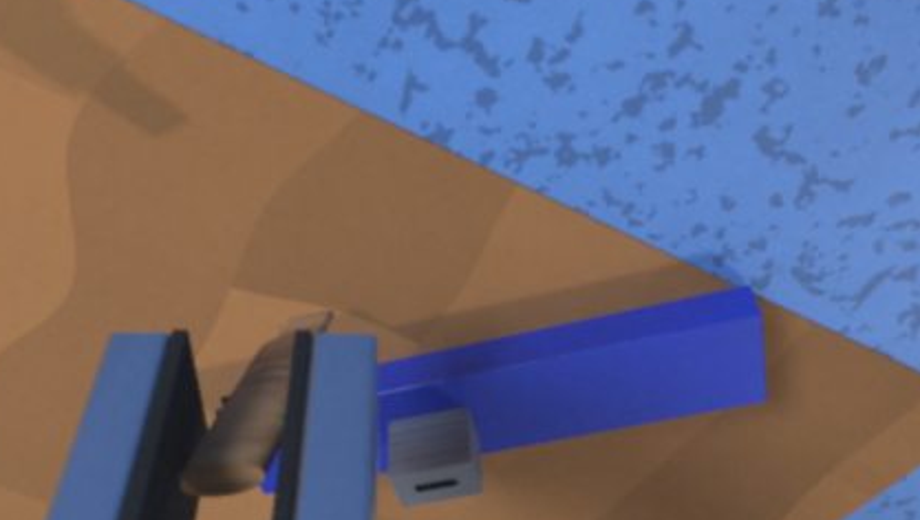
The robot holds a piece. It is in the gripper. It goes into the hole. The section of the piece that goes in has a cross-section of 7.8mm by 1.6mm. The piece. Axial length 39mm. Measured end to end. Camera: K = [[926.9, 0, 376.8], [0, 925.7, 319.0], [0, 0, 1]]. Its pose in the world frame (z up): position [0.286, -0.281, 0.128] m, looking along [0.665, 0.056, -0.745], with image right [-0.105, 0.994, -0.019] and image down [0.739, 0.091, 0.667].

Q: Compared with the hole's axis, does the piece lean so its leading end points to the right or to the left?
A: Right

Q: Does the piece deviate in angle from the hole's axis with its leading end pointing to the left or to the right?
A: Right

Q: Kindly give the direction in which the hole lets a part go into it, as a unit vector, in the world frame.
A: [0.00, 0.00, -1.00]

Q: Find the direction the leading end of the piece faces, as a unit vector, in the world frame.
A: [0.19, 0.21, -0.96]

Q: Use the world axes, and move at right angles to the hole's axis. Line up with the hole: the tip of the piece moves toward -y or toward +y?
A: +y

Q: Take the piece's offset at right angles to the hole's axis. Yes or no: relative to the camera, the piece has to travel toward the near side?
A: No

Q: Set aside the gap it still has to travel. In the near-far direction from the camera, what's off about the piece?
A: It's too near the camera.
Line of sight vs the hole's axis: 52°

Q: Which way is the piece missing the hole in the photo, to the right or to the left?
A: It's missing it to the left.

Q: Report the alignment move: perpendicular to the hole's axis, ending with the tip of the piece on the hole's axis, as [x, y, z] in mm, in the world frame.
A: [40.0, 25.0, 0.0]
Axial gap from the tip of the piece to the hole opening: 2 mm
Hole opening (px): x=436, y=485

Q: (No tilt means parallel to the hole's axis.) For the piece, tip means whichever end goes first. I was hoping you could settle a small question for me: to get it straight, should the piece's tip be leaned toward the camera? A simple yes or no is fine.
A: Yes

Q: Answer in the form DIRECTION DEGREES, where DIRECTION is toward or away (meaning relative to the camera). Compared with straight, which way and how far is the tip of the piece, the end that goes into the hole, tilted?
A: away 12

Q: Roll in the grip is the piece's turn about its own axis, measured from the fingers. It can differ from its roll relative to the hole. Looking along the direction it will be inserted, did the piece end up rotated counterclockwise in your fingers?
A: Yes

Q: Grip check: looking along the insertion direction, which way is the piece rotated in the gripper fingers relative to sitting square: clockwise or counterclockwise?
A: Counterclockwise
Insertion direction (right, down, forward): [0.02, -0.67, 0.74]
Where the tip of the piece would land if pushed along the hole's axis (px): x=312, y=309
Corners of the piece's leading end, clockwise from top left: x=286, y=318, x=332, y=308, x=336, y=318, x=290, y=327
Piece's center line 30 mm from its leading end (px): x=245, y=434
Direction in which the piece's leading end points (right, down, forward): [0.21, -0.48, 0.85]
